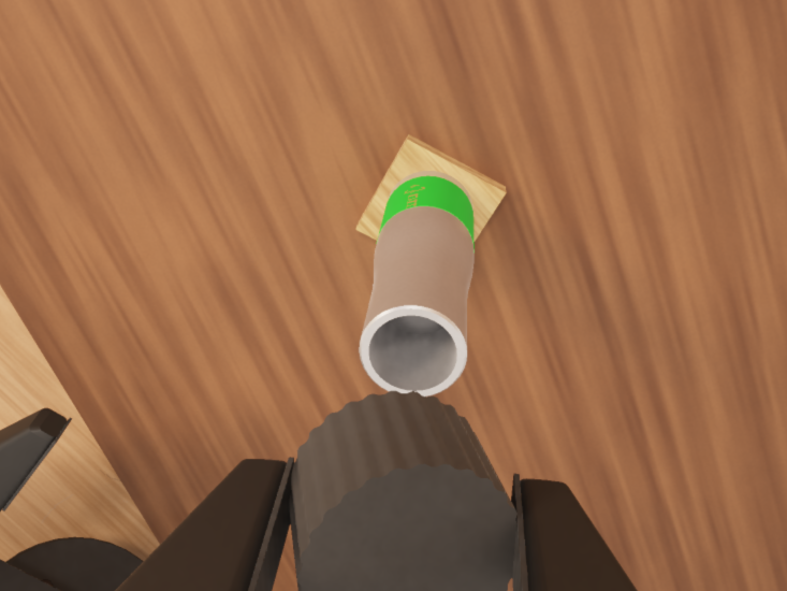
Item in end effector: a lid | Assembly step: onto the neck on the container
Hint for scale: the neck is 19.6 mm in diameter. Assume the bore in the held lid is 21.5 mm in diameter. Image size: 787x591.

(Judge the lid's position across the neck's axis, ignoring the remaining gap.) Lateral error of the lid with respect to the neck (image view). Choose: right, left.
Left

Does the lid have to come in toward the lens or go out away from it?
out

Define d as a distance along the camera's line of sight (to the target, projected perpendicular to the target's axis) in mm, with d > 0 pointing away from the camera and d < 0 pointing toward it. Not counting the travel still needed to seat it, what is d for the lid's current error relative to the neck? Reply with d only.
-4.1

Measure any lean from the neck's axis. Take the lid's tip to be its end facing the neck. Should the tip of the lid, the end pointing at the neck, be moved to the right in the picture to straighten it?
Yes

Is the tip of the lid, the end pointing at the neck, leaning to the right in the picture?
No

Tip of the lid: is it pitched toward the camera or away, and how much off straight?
Away, 7.3°

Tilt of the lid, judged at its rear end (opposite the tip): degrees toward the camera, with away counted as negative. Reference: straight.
7.3°

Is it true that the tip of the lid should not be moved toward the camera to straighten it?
No
